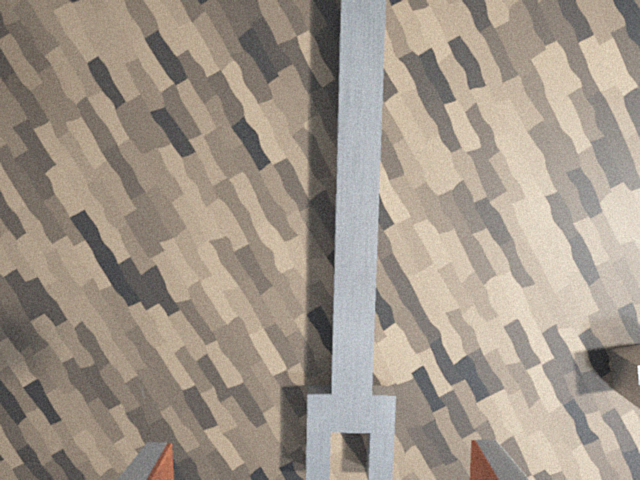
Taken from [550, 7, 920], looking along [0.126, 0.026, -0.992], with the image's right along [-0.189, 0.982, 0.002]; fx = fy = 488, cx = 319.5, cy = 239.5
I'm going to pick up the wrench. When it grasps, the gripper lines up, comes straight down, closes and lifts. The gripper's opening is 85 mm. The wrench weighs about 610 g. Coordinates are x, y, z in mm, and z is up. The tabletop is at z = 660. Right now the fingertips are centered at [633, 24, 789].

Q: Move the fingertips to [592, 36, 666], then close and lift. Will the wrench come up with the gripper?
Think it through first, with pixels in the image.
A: Open fingertips: [276, 267] and [437, 266]
Their height above the table: 6 mm
Way in: clear.
The fingers overlap it by 6 mm from their tips.
Width at the pads: 21 mm
Once gripped, the pads press on it head-on.
Weight: about 610 g
Center of mass: [354, 268], 1 mm horizontally from the middle of where it's gripped
The pads can hold that.
Answer: Yes.
